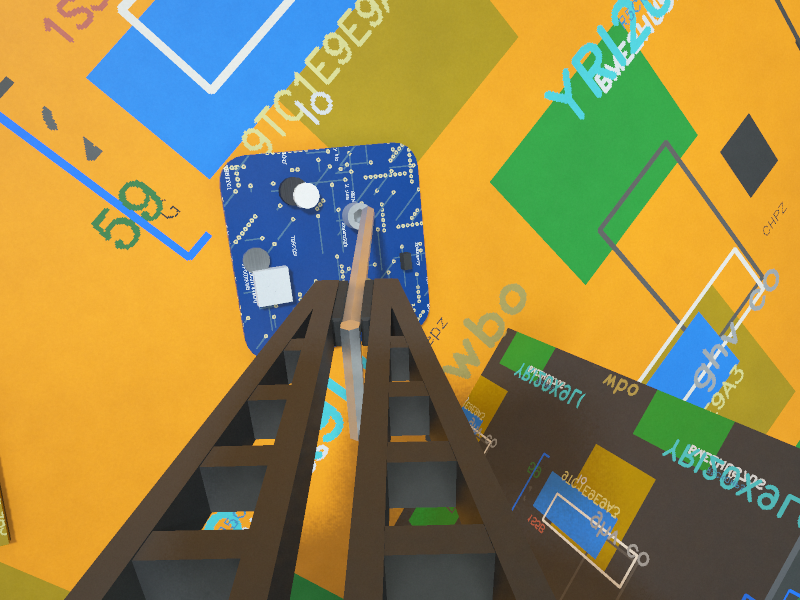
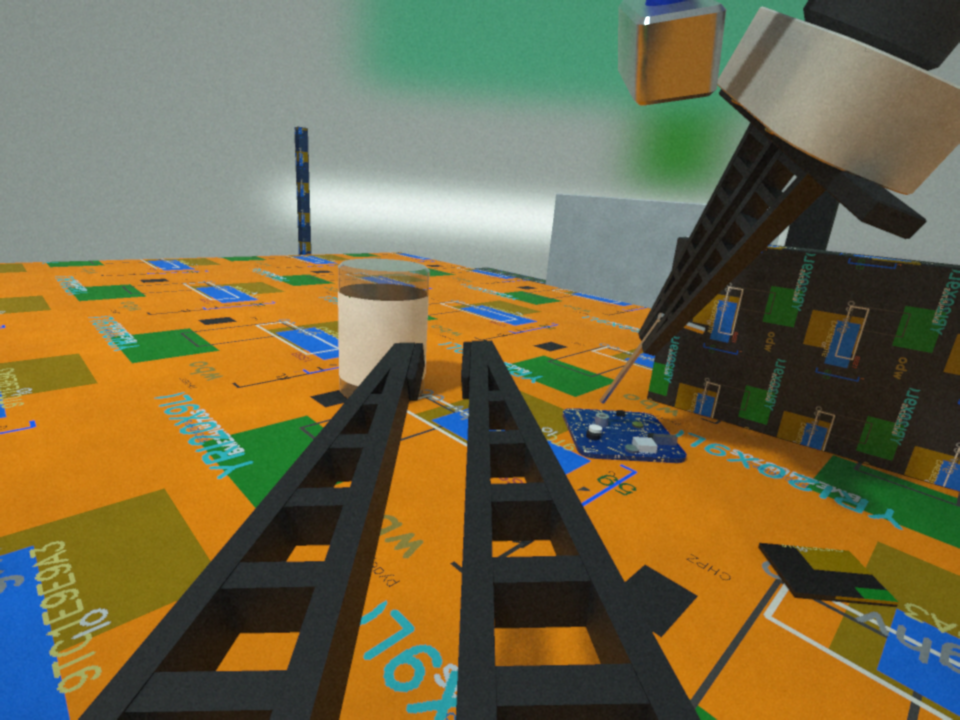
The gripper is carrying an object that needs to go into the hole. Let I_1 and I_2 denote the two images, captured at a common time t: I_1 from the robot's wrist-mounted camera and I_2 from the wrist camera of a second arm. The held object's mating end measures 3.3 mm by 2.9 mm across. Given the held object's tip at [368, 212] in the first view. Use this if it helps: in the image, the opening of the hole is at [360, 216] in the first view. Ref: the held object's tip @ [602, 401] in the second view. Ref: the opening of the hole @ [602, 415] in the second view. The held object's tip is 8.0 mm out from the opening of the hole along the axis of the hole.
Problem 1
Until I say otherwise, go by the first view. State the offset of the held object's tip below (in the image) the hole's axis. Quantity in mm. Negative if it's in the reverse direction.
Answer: -1.3
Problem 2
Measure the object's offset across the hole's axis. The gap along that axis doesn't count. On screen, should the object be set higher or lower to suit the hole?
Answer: lower
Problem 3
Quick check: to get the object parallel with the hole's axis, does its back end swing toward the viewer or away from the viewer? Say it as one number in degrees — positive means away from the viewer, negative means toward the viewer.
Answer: 19
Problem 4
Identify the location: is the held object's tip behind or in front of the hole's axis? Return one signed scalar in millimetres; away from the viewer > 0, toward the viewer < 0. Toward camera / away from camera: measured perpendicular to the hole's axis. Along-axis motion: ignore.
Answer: -0.9
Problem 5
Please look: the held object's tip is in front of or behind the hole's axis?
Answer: in front
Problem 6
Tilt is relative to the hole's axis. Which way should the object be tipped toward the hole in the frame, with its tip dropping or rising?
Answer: dropping
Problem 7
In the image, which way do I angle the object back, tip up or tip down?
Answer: Tip down
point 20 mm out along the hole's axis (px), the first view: [388, 221]
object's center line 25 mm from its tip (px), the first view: [362, 252]
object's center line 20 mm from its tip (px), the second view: [621, 374]
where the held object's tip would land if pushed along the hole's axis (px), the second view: [599, 415]
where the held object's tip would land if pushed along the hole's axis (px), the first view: [357, 210]
